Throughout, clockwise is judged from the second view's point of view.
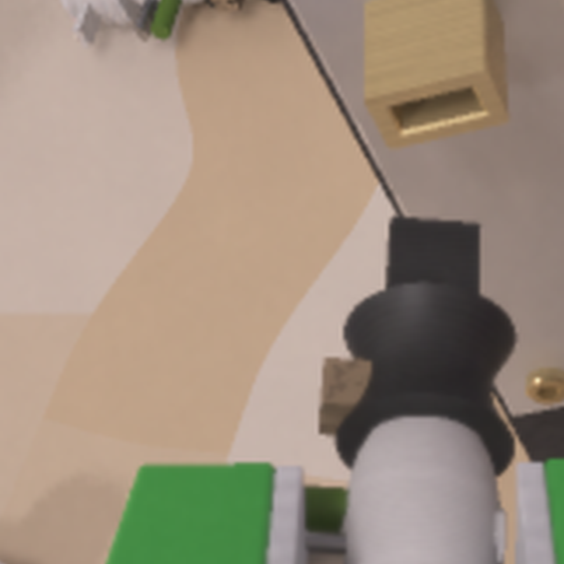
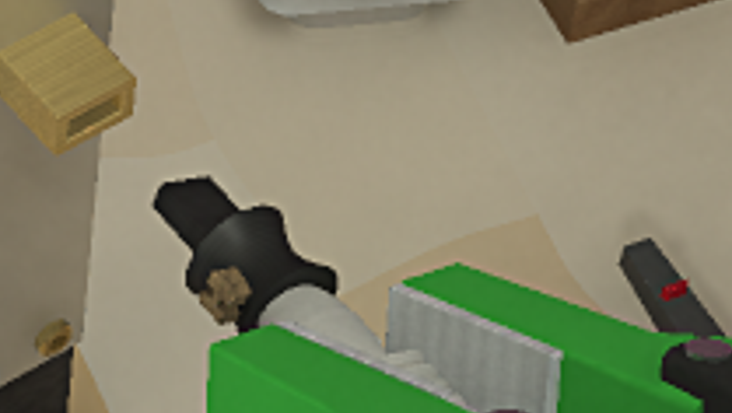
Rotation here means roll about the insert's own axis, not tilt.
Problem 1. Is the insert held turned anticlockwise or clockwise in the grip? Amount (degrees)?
5 degrees clockwise
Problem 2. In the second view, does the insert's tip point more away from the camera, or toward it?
away
